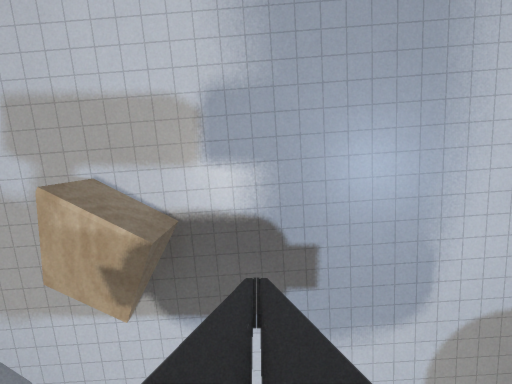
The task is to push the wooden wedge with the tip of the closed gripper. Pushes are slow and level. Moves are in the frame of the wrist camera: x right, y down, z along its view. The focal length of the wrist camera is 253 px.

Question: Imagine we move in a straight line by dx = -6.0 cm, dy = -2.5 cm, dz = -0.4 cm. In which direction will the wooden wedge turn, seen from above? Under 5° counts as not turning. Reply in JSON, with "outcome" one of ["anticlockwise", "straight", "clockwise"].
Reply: {"outcome": "anticlockwise"}
